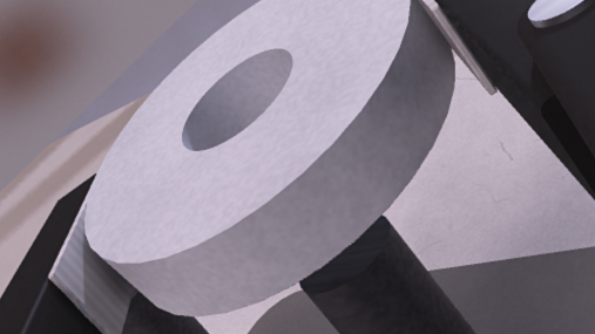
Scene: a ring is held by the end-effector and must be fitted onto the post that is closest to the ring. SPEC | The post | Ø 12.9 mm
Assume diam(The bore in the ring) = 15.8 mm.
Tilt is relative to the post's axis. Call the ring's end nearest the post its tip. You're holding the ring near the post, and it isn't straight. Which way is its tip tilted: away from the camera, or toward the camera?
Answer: away

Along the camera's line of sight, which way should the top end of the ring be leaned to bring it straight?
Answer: Away from the camera

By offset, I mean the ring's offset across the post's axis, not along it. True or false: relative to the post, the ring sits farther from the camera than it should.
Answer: True

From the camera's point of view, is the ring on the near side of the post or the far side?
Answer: The far side.

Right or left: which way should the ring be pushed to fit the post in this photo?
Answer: It should be pushed to the left.
